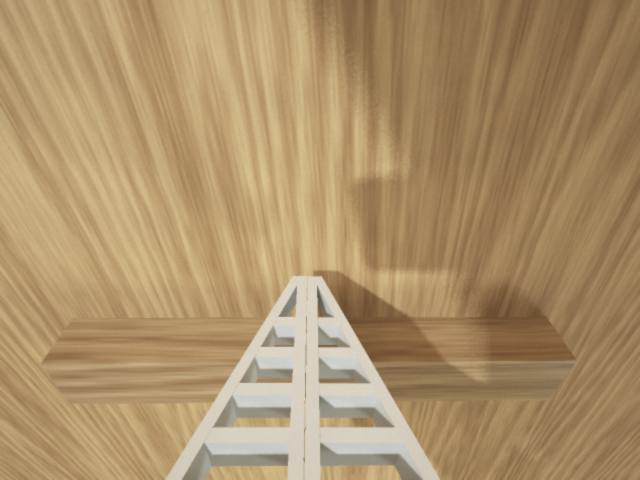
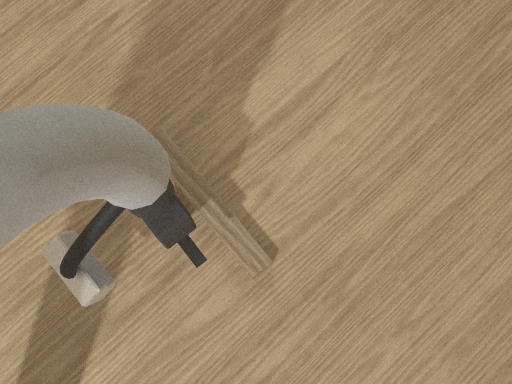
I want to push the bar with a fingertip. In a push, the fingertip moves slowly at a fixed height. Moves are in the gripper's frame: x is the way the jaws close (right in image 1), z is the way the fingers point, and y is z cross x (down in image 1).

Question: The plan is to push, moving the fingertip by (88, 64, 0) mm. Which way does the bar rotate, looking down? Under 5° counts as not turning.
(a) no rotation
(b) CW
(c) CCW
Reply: b

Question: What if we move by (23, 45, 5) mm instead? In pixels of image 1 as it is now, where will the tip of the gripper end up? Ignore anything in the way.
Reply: (364, 360)

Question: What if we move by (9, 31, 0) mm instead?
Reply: (330, 347)

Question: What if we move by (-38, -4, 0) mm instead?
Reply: (181, 271)

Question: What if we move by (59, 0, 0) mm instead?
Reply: (494, 286)

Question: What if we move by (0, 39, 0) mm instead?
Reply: (305, 361)

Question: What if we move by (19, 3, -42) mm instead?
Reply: (389, 425)
